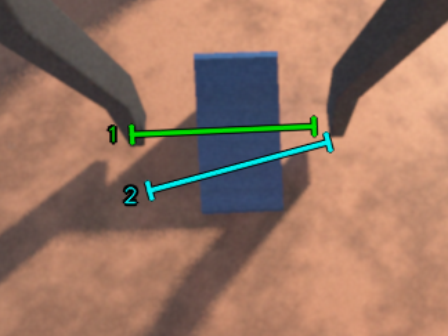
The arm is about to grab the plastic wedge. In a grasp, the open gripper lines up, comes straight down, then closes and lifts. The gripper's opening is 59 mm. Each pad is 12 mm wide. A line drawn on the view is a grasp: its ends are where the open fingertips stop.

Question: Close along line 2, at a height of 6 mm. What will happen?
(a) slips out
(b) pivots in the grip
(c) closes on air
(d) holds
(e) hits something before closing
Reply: d
